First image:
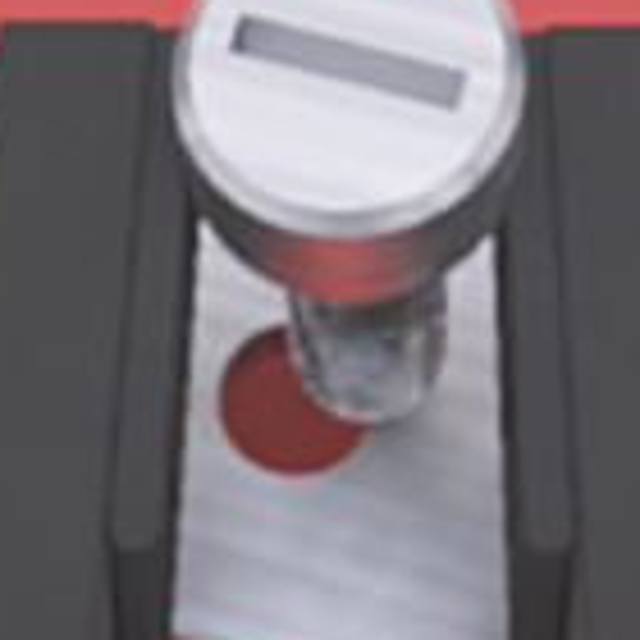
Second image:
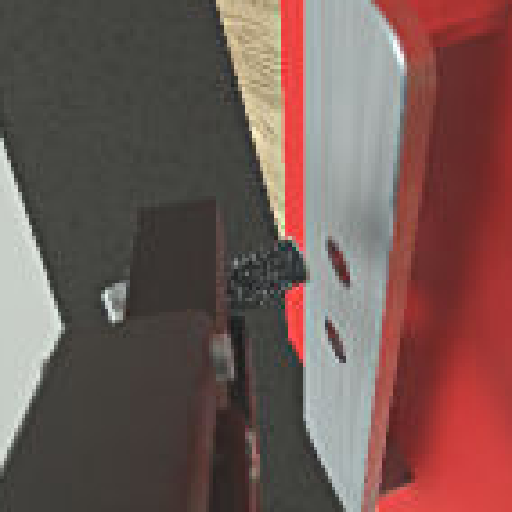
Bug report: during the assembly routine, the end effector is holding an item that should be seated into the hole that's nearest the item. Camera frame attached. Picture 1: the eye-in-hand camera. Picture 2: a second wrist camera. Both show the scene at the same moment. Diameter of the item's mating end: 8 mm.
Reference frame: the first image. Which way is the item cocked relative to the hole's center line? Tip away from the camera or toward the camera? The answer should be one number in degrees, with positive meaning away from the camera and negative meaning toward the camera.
0

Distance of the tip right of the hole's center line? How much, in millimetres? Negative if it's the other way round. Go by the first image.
3.7

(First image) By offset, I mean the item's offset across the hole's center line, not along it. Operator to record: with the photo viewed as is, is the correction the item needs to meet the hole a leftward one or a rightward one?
Leftward

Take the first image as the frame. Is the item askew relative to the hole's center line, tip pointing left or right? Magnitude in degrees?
right, 4 degrees

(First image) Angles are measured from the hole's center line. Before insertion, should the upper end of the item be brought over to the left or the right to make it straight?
right
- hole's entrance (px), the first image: (295, 397)
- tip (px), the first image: (371, 347)
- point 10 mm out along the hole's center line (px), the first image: (297, 316)
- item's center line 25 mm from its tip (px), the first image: (352, 115)
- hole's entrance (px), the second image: (338, 263)
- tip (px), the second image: (300, 258)
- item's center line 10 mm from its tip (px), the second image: (241, 285)
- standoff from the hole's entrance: 6.1 mm
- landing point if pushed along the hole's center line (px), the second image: (335, 244)
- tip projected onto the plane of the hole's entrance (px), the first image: (368, 395)

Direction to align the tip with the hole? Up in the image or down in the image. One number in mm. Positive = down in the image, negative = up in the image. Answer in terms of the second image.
2.8

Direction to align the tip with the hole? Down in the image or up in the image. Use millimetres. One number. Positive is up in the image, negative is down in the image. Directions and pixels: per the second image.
-2.8
